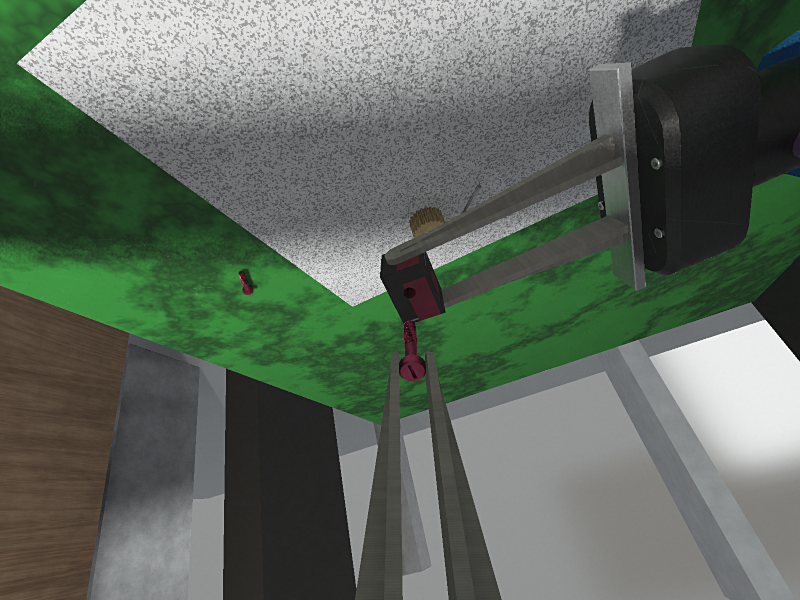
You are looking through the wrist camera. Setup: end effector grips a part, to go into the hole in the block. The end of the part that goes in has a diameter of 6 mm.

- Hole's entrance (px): (409, 292)
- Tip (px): (409, 324)
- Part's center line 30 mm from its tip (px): (412, 365)
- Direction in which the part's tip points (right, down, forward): [-0.01, -0.51, 0.86]
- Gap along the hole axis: 5.5 mm
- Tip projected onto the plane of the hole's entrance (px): (409, 318)

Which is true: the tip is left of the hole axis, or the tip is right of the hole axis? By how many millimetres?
Left, 0.7 mm

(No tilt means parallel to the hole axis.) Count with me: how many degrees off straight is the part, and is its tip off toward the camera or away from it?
2 degrees, away from the camera.

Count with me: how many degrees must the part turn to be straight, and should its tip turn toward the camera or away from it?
2 degrees, toward the camera.

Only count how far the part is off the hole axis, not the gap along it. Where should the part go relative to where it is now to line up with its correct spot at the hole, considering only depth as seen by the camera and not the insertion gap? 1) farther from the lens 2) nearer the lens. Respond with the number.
2
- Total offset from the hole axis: 15.1 mm
